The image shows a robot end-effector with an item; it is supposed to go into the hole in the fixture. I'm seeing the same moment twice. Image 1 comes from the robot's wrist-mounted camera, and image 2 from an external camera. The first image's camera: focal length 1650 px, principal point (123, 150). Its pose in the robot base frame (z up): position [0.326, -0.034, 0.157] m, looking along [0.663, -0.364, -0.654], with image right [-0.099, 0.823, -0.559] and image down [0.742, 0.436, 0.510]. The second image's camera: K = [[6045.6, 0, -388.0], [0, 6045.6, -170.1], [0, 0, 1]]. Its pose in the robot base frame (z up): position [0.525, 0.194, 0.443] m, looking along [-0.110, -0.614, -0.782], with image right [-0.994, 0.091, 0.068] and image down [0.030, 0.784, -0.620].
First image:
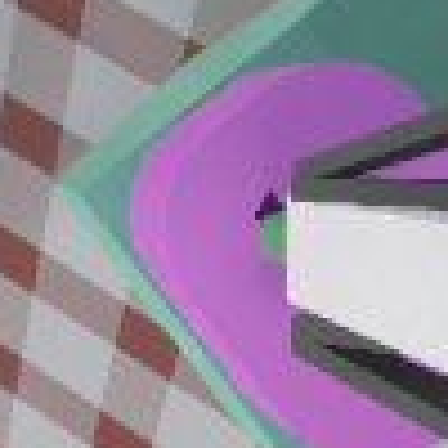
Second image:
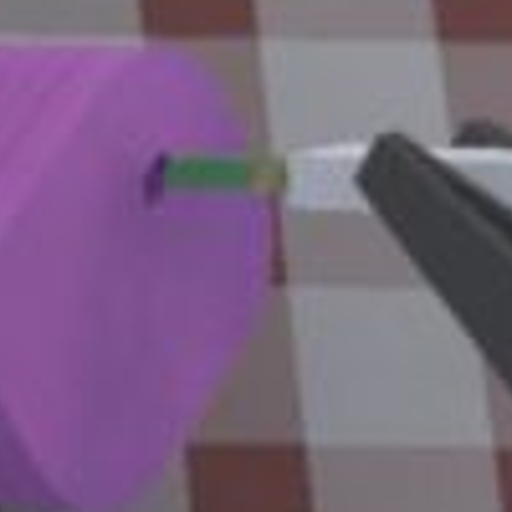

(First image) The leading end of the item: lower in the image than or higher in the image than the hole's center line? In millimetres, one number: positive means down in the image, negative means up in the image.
1.1
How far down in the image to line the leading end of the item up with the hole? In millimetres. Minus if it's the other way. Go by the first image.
-1.1
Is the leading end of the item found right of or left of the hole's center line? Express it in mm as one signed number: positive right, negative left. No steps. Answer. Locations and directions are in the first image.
-1.0
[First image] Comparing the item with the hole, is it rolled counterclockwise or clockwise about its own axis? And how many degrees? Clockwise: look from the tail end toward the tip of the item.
clockwise, 38.0 degrees
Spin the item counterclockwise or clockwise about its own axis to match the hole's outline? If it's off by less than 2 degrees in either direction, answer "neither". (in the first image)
counterclockwise
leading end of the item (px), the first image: (274, 236)
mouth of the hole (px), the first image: (277, 222)
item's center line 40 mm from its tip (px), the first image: (410, 276)
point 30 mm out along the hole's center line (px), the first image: (369, 245)
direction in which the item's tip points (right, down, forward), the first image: [-0.13, -0.01, 0.99]
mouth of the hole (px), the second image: (159, 180)
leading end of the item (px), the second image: (180, 170)
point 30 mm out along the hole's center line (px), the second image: (475, 193)
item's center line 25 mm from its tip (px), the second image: (443, 180)
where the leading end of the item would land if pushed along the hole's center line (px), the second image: (150, 168)
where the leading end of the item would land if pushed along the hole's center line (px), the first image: (266, 234)
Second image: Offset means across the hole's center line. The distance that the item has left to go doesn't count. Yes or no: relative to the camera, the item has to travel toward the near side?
No
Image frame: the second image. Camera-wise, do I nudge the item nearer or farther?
farther
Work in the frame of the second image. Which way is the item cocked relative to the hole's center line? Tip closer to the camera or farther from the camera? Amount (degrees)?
0.0 degrees
